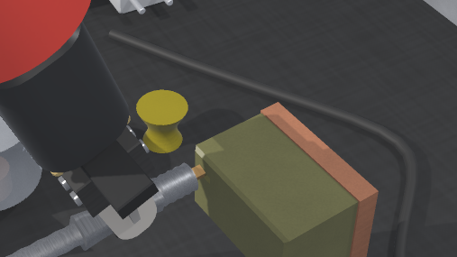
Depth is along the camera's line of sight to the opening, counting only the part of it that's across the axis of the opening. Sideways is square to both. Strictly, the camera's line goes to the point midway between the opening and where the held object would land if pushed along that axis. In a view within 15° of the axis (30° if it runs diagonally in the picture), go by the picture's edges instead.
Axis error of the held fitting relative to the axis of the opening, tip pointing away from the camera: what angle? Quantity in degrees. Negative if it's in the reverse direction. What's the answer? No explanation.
0
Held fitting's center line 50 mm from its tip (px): (92, 225)
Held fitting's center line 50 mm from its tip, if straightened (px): (92, 225)

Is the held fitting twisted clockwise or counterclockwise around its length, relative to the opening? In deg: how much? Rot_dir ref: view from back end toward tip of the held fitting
Unclear from this view: somewhere between 49 degrees clockwise and 7 degrees clockwise. A closer look or another angle would help.
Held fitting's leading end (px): (202, 170)
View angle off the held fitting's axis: 66 degrees

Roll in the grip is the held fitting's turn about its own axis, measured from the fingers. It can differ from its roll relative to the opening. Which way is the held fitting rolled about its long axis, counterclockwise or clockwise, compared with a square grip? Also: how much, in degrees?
Hard to tell from this view: probably between 34 degrees clockwise and 8 degrees counterclockwise. A closer look or another angle would help.
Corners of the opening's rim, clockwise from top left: (203, 171), (210, 178), (210, 184), (203, 177)
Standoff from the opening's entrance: 0 mm
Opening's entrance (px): (206, 177)
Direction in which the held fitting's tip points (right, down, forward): [0.83, -0.34, 0.44]
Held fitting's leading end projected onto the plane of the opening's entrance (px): (202, 170)
